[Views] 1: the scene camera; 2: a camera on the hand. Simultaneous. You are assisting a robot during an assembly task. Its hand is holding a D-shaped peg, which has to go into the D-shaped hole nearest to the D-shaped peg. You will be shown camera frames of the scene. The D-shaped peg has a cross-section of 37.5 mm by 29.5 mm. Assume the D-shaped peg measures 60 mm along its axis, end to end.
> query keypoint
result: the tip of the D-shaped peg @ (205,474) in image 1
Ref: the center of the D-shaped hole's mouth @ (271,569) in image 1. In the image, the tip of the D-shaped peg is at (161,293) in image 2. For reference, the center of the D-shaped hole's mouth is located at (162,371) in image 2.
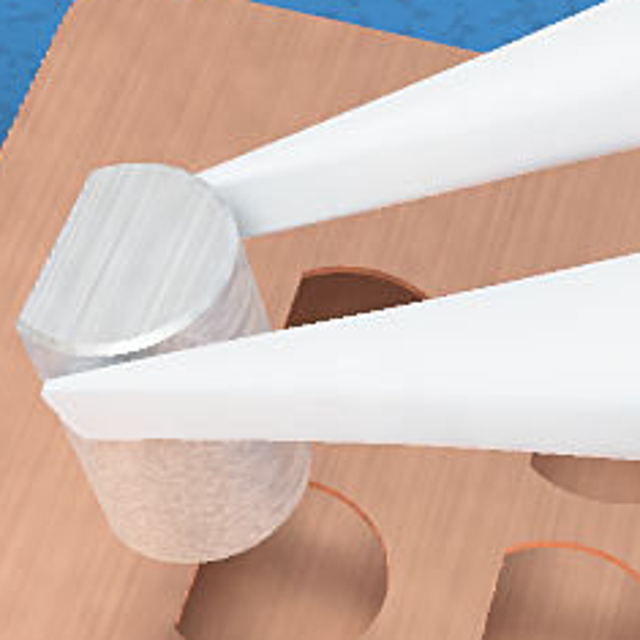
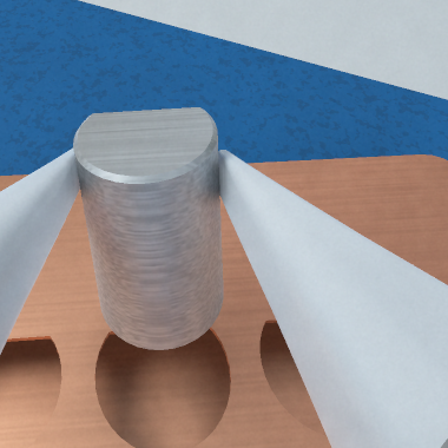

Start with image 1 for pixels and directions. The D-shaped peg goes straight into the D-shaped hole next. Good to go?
No. Swing the D-shaped peg's top 13 degrees right, pivoting on its tip. Turn it 5 degrees counterclockwise, as seen from its top. Shift the D-shaped peg 12 mm right and 3 mm closer to the camera. Then slide it straight in.
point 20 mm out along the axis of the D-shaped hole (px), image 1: (272,505)
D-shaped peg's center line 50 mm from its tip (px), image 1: (131,292)
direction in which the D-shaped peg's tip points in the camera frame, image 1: [0.15, 0.54, 0.83]
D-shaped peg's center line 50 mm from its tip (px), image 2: (148,161)
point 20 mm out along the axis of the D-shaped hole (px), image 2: (164,341)
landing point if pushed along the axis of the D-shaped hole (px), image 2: (160,331)
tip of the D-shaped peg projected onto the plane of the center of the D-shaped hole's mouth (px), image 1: (206,553)
